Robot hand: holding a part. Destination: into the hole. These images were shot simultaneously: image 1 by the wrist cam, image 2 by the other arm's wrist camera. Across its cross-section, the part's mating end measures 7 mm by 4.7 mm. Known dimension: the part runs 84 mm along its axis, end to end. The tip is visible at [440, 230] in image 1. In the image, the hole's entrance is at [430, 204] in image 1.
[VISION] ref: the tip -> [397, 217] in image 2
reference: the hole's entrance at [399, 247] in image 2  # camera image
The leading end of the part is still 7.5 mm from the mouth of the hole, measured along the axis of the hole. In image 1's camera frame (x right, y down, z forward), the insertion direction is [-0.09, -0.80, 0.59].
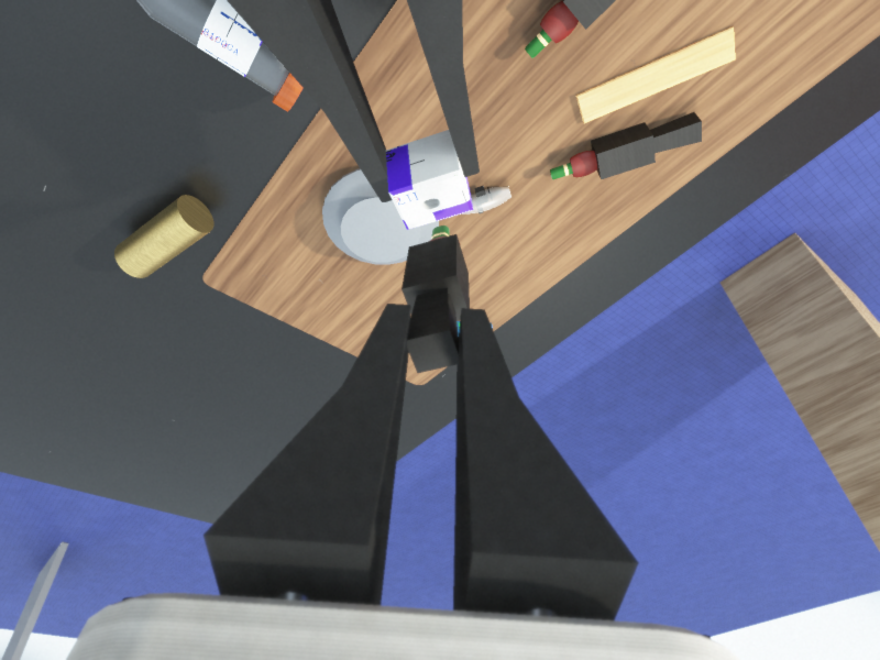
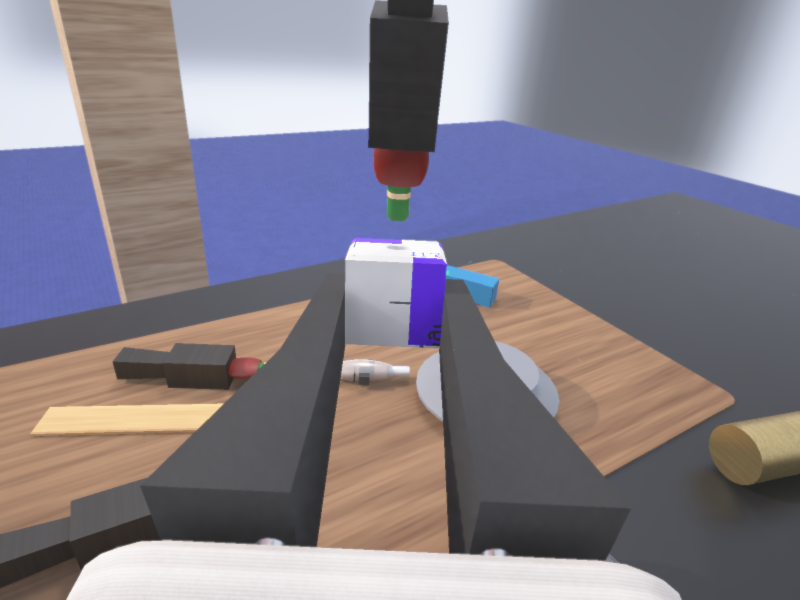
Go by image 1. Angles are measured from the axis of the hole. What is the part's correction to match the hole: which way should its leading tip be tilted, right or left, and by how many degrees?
Left, 5 degrees
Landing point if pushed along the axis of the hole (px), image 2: [396, 240]
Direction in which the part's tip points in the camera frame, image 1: [0.04, -0.54, 0.84]

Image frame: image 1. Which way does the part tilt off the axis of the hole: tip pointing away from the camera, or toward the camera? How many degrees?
Away, 21°

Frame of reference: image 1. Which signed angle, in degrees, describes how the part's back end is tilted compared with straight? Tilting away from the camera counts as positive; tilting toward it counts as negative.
-21°

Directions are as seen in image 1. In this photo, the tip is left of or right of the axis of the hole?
Right

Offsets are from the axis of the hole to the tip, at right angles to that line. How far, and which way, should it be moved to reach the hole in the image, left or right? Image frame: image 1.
2.5 mm left
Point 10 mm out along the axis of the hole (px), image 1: [433, 221]
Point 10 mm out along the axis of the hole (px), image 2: [400, 214]
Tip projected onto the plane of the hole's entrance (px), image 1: [439, 217]

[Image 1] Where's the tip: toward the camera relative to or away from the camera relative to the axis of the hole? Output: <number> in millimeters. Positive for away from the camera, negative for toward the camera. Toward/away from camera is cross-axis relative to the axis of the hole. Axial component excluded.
7.6

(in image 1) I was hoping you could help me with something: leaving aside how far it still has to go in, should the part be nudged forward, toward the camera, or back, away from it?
forward
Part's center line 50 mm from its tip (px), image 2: [408, 47]

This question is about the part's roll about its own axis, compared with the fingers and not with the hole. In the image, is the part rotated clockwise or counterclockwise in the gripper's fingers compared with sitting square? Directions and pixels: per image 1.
counterclockwise
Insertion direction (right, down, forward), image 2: [-0.04, 0.93, 0.36]
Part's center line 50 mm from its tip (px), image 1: [437, 291]
